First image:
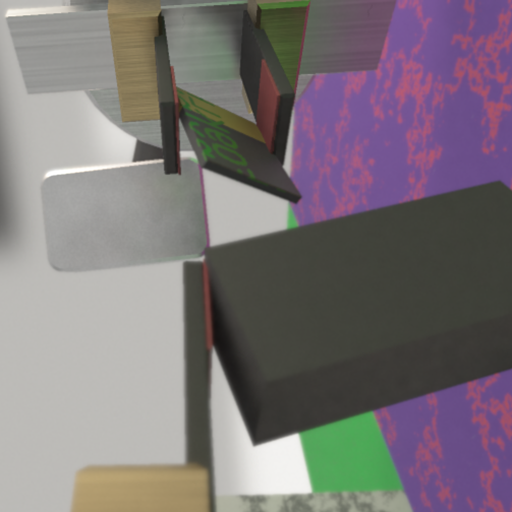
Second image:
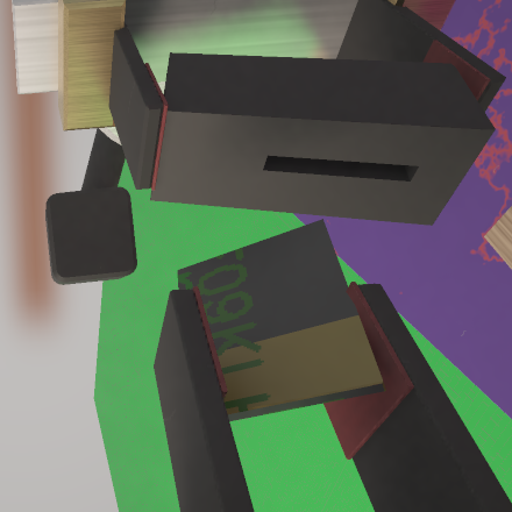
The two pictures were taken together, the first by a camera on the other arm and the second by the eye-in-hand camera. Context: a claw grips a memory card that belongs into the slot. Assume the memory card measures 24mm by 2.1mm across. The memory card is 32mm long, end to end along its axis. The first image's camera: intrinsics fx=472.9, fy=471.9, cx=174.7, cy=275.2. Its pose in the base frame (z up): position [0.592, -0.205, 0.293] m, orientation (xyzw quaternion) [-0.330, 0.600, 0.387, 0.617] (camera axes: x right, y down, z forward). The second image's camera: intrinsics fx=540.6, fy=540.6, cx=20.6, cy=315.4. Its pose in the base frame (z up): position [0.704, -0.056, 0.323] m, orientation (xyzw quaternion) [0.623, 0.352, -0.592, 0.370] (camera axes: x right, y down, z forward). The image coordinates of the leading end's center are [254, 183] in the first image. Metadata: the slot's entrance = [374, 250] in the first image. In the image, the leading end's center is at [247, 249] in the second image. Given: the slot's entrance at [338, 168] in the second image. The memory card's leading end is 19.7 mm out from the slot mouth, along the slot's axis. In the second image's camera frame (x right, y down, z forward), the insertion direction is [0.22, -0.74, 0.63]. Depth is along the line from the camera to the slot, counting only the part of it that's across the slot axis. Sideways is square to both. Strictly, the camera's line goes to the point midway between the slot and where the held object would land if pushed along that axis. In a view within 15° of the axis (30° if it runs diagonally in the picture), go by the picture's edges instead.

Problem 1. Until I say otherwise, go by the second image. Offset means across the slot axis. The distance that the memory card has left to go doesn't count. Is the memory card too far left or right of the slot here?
left
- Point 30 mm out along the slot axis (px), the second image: [369, 284]
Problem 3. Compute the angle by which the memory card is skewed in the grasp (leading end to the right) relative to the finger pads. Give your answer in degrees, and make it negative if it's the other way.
8
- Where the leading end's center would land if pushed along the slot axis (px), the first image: [299, 251]
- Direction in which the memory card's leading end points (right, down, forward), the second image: [0.15, -0.73, 0.67]
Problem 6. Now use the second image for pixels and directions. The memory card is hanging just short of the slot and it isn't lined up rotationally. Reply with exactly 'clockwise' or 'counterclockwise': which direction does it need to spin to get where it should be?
clockwise
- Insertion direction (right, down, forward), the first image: [0.27, 0.71, -0.65]
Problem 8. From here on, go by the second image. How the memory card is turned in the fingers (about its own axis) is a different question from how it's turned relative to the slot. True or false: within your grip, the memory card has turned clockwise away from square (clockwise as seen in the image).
False
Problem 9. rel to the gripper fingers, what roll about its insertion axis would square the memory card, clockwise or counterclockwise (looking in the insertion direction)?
clockwise
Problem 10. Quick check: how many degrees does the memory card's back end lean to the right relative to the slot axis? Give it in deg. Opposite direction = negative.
5
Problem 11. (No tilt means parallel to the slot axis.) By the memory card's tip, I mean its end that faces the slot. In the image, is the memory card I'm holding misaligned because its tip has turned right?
No
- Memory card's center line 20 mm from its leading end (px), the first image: [226, 132]
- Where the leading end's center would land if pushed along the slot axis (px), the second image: [242, 182]
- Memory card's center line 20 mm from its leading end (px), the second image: [265, 338]
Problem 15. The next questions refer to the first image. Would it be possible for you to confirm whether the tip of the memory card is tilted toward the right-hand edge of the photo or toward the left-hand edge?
It is tilted toward the left-hand edge.
